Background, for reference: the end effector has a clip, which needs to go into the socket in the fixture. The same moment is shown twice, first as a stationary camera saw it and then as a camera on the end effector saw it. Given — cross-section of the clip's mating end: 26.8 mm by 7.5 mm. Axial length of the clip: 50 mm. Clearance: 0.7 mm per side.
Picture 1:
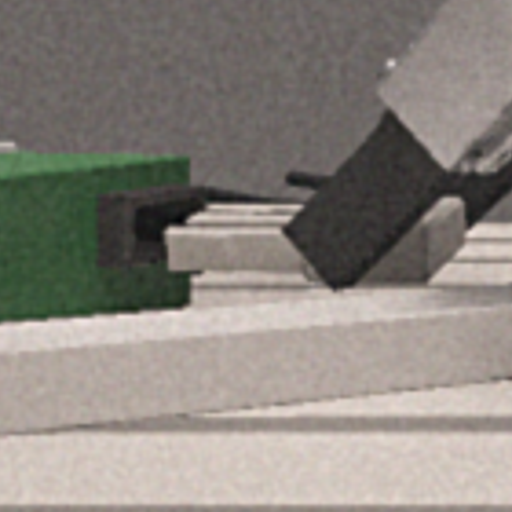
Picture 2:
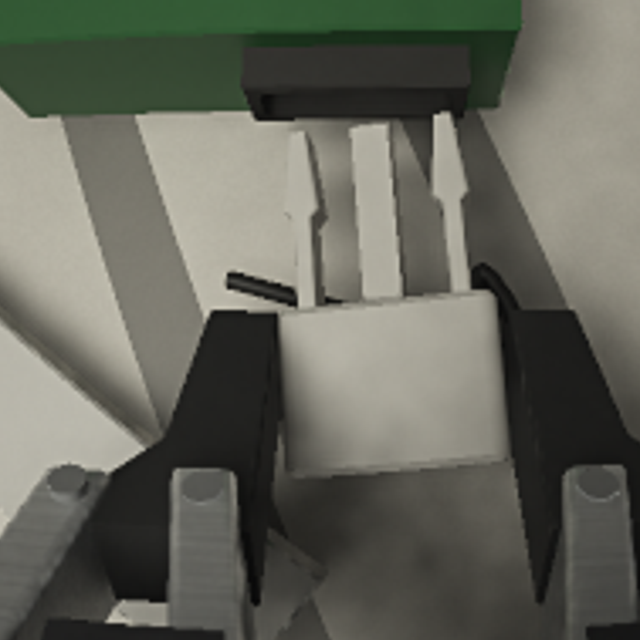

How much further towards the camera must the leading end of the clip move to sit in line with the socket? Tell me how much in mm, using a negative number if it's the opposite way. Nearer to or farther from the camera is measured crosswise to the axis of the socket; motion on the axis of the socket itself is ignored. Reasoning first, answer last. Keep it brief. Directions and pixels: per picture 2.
Picture 2: leading end at [372, 131], socket at [356, 104]
Picture 1: leading end at [191, 236], socket at [168, 225]
Let g be the gap along the axis, d the offset away from picture 2's camera, and s the offset to the right in picture 2
s ≈ 2.3 mm
In picture 2 it looks 4.1 mm out along the axis: 0.92 g + 0.38 d = 4.1
In picture 1 it looks 2.1 mm across the axis (down is positive): 1.0 d - 0.06 s = 2.1
Solving: g = 3.5 mm, d = 2.2 mm
So: 2.2
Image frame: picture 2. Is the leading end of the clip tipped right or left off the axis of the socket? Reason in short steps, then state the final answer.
Leading end at [372, 131]
30 mm back along its center line: [388, 330]
If it were straight, that would be at [372, 332]
The difference has a component of 16.3 px right
At about 7.15 px/mm, that's 16.3 / 7.15 = 2.3 mm
Its tail end leans asin(2.3 / 30) = 4° that way, so its leading end points left
So: left
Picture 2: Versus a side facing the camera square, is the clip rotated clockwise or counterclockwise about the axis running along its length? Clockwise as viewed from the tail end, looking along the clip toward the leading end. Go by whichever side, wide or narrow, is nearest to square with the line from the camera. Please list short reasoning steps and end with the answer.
Across its leading end, its midline runs from [293, 142] to [452, 121]
Square to the camera, that would run from [291, 138] to [452, 125]
So it's rolled about 7° counterclockwise
So: counterclockwise
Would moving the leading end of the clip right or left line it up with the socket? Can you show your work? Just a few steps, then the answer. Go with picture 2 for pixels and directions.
Leading end at [372, 131], socket at [356, 104]
Gap along the axis ≈ 3.6 mm
Pushed straight in, it lands at [372, 109]
Its miss has a component of 15.5 px right
Scale that way ≈ 6.72 px/mm
Offset = 15.5 / 6.72 = 2.3 mm
So: left
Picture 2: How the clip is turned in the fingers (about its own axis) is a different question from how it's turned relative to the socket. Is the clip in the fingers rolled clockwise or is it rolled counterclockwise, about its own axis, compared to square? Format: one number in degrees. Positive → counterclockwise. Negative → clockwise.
9
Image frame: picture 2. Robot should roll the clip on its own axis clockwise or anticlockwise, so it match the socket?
clockwise
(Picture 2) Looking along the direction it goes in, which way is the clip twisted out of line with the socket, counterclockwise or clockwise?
It's twisted 7° counterclockwise out of line.
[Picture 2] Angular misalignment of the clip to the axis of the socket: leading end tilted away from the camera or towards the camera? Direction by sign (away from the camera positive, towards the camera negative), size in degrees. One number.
1
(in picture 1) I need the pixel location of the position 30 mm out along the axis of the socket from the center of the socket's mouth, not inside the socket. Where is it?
[316, 229]
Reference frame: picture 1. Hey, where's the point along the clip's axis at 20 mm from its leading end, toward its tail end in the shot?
[291, 237]
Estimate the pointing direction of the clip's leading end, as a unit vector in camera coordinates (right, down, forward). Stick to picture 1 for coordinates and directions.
[-0.95, -0.01, 0.30]
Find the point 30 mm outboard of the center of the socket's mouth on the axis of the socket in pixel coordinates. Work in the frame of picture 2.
[355, 304]
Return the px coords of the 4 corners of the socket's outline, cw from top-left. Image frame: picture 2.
[258, 94], [454, 91], [450, 114], [266, 116]
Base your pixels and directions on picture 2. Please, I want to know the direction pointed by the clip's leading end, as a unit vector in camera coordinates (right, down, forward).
[-0.08, -0.96, 0.28]
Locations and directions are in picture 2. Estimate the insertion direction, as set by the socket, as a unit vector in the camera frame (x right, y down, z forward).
[0.00, -0.96, 0.26]
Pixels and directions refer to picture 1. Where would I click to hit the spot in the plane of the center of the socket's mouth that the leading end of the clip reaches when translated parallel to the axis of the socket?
[174, 236]
